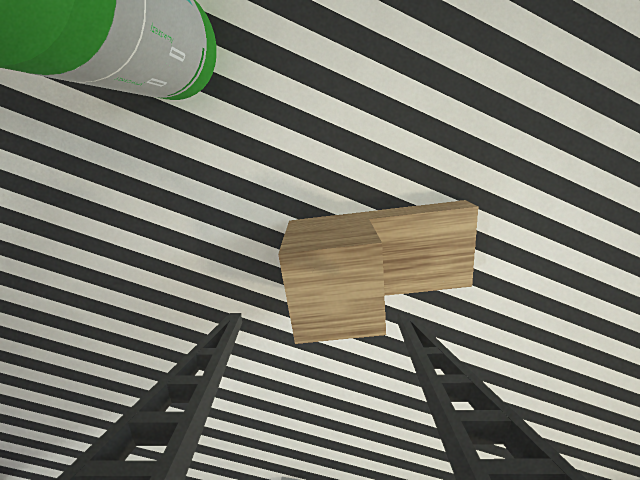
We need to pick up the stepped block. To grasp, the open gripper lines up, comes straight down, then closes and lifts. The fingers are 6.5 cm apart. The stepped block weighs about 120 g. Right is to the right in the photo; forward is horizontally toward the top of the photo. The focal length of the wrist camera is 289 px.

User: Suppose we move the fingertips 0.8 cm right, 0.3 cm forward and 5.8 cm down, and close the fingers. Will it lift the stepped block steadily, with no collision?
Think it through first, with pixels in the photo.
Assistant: Open fingertips: [277, 254] and [386, 254]
Their height above the table: 2.0 cm
Way in: clear.
The fingers overlap it by 3.4 cm from their tips.
Width at the pads: 4.9 cm
Once gripped, the pads press on it about 5° from head-on.
Weight: about 120 g
Center of mass: [358, 265], 1.7 cm horizontally from the middle of where it's gripped
The pads can hold that.
Answer: Yes.

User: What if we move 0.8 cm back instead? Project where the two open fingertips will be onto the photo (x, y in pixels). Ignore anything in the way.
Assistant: [243, 333] and [395, 333]

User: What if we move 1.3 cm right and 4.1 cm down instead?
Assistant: [283, 272] and [402, 272]

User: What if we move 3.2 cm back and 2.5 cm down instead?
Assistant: [259, 338] and [379, 337]

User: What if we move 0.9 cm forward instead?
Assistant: [239, 299] and [399, 298]

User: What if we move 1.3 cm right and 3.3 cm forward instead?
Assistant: [266, 244] and [439, 243]

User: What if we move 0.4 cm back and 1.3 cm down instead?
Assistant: [249, 307] and [389, 306]

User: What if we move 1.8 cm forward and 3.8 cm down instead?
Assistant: [256, 242] and [382, 242]
